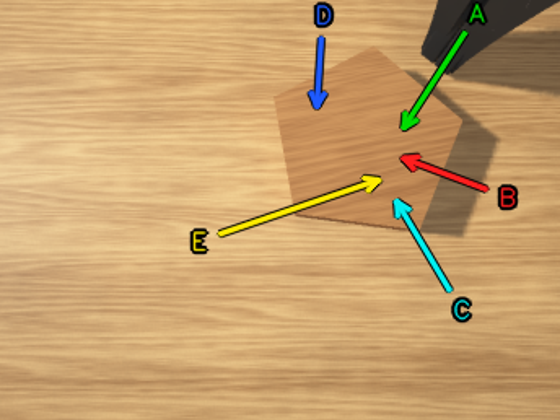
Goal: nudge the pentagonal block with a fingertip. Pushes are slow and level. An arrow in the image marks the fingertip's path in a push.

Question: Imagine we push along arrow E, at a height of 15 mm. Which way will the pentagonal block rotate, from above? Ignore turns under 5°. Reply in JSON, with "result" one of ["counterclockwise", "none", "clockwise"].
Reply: {"result": "counterclockwise"}

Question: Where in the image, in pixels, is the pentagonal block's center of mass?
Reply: [360, 144]

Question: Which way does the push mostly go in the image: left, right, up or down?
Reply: right

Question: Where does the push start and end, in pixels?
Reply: From [220, 233] to [378, 180]
